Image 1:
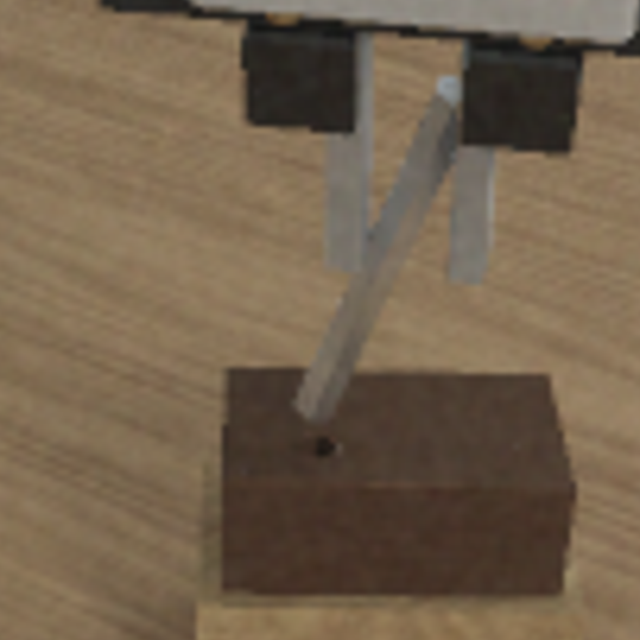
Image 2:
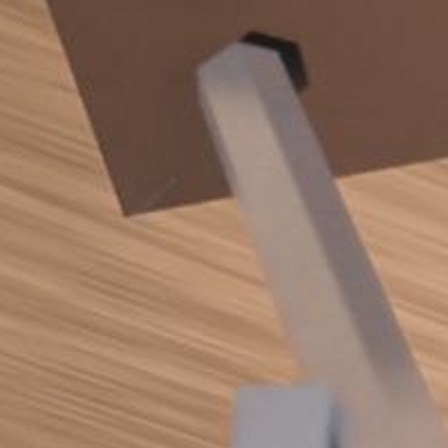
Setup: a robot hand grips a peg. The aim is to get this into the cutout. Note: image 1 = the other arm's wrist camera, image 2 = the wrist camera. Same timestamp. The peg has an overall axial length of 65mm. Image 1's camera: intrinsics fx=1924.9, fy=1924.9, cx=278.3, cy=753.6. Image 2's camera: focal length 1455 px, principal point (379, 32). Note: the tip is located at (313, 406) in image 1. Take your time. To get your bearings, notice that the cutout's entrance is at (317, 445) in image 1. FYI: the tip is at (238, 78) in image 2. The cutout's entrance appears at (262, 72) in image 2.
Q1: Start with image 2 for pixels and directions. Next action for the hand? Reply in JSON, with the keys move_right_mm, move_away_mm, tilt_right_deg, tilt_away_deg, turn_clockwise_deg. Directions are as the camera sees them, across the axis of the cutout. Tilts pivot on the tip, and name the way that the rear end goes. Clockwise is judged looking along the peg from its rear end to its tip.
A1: {"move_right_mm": 1.9, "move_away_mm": 2.3, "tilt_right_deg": -21, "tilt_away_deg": -7, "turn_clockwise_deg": -11}
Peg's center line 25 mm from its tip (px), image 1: (363, 298)
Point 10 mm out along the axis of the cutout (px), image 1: (319, 393)
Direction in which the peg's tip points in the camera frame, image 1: [-0.31, 0.56, 0.77]
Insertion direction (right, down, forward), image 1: [-0.03, 0.78, 0.63]
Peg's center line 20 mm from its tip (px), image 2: (308, 250)
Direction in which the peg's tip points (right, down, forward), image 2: [-0.32, -0.58, 0.75]
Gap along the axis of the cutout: 5.9 mm
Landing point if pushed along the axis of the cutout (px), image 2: (245, 45)
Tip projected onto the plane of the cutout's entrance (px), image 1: (312, 436)
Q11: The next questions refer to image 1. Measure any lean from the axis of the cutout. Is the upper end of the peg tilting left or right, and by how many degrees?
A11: Right, 17 degrees
